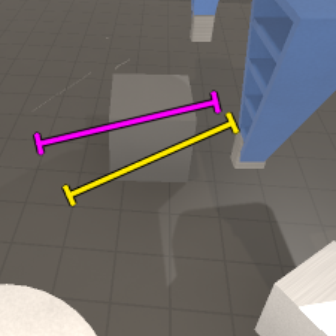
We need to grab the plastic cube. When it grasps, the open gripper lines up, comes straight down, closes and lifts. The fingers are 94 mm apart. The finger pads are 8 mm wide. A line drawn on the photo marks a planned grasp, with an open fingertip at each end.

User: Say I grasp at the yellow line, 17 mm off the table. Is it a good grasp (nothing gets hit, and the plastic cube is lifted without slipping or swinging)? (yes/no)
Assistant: no
